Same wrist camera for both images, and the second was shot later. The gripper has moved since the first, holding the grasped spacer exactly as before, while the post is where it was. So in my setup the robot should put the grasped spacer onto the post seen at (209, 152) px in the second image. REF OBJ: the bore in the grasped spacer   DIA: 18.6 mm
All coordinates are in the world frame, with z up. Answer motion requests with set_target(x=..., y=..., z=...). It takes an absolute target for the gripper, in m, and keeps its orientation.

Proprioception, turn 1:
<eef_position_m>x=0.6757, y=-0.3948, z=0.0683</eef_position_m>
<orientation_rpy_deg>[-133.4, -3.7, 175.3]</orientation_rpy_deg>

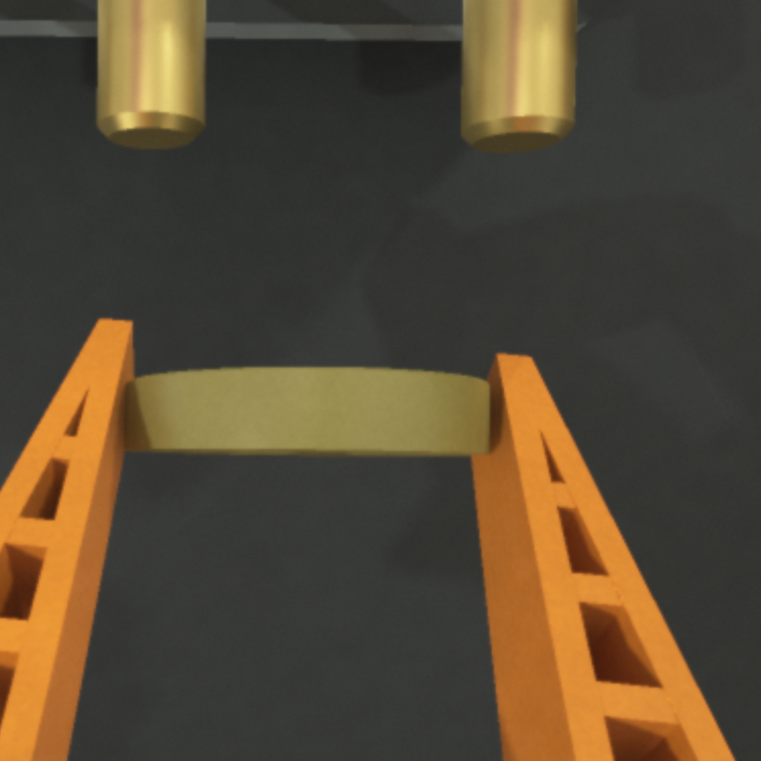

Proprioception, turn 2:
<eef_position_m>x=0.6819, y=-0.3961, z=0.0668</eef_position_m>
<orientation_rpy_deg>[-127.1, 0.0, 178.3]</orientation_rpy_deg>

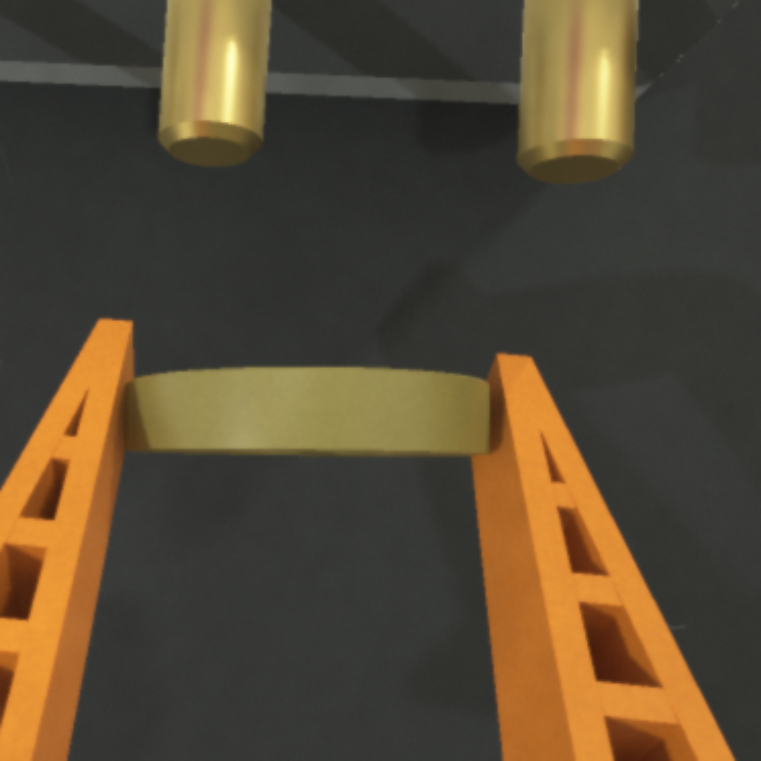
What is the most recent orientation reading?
[-127.1, 0.0, 178.3]
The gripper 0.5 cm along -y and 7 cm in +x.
set_target(x=0.7519, y=-0.4011, z=0.0668)
